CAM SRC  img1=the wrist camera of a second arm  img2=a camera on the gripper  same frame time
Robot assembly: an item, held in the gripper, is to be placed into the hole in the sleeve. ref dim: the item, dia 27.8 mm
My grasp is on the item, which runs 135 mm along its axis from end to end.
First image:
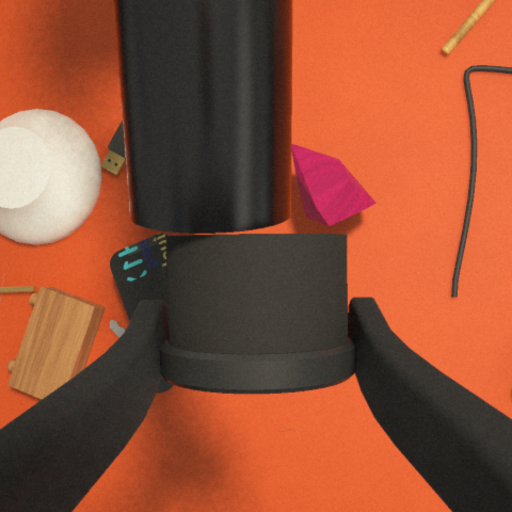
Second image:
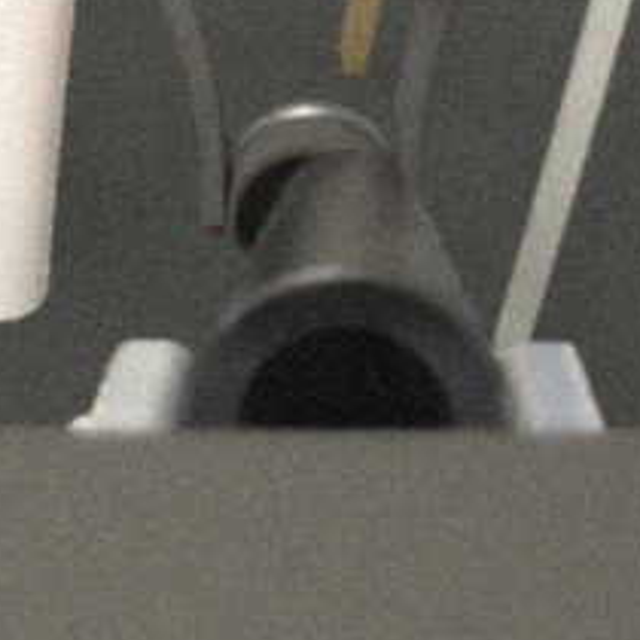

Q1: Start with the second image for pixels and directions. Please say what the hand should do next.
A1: Tilt the item's tail end 15° away from the camera, pivoting on its tip. Move the item 8 mm left and 3 mm away from the camera. Then slide it straight in.
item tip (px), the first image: (211, 214)
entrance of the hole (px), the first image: (256, 235)
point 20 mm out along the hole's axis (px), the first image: (255, 121)
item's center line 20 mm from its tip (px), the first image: (207, 94)
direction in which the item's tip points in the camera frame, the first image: [0.00, 0.94, 0.34]
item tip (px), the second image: (350, 222)
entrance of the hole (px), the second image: (309, 226)
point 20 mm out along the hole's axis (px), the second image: (306, 269)
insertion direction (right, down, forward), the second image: [-0.01, -0.38, 0.92]
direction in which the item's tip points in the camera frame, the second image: [-0.01, -0.13, 0.99]
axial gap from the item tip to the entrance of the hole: 4 mm
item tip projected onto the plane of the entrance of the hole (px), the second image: (350, 215)
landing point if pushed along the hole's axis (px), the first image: (212, 236)
